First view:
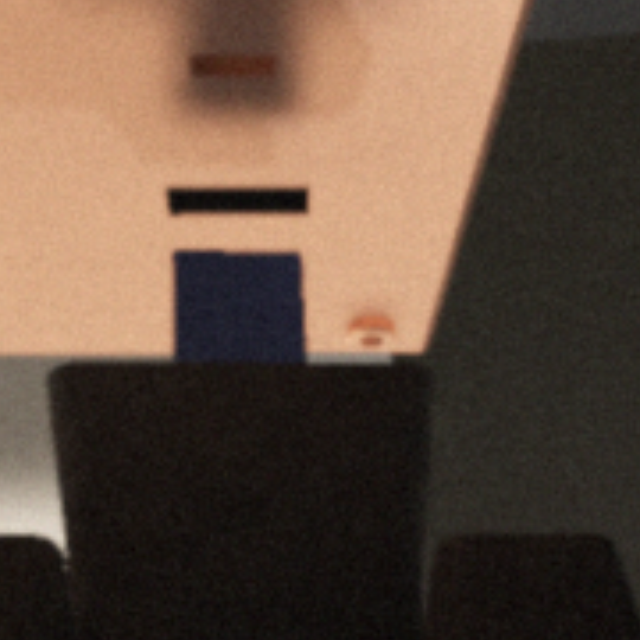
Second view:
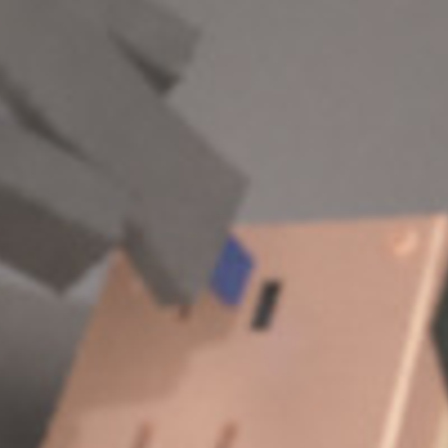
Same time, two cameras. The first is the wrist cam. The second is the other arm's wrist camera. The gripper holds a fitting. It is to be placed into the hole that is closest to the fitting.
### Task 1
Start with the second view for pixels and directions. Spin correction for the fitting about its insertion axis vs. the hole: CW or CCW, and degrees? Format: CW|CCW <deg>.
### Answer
CCW 4
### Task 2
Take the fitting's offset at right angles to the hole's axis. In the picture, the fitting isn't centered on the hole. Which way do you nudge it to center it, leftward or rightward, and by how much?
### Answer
Rightward, 1.4 mm
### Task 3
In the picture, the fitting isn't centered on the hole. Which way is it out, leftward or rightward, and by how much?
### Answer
Leftward, 1.4 mm
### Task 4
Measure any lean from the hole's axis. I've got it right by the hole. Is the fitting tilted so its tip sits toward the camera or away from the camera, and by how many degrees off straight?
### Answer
Tip toward the camera, 7°
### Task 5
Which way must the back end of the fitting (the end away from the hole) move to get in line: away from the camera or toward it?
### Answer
Toward it
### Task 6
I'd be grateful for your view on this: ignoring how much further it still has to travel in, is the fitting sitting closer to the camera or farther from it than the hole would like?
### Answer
farther
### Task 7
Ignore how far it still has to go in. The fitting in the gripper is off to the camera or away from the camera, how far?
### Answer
Away from the camera, 1.1 mm.
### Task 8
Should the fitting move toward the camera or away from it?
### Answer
toward
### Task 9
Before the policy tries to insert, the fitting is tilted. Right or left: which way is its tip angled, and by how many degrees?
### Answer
Right, 6 degrees
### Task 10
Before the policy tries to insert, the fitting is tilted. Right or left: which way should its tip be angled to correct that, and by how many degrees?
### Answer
Left, 6 degrees
